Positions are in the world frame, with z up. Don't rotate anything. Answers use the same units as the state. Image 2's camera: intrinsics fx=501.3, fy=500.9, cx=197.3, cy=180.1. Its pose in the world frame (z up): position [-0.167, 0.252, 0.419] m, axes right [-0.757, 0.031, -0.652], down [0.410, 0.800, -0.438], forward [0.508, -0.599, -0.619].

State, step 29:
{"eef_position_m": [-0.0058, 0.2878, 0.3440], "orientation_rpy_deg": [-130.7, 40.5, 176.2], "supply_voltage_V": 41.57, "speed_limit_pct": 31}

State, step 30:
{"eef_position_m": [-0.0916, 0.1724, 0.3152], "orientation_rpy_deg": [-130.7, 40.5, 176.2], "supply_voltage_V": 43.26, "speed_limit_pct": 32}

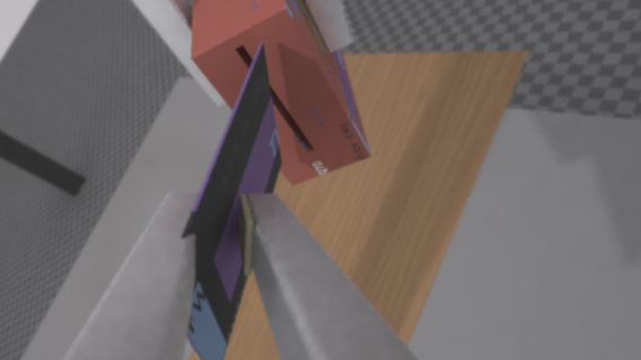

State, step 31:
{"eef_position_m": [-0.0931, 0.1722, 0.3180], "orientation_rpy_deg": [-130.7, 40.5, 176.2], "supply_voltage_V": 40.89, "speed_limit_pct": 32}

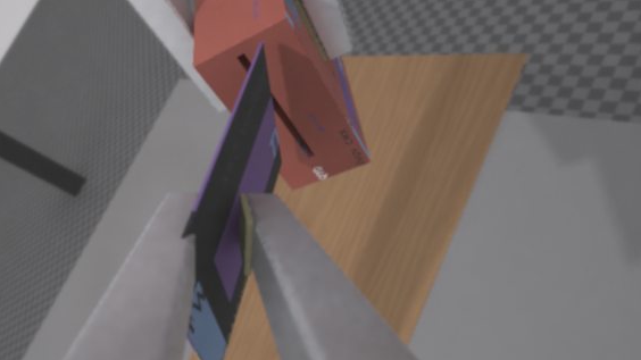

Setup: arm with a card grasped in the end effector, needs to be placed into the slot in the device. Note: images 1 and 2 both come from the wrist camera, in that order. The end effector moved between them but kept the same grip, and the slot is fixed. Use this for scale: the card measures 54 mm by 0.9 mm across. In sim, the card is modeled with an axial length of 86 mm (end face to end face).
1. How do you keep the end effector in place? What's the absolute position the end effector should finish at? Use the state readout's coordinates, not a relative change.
[-0.0931, 0.1722, 0.3180]
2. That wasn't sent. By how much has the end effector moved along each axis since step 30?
[-0.0015, -0.0002, 0.0028]
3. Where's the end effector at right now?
[-0.0931, 0.1722, 0.3180]
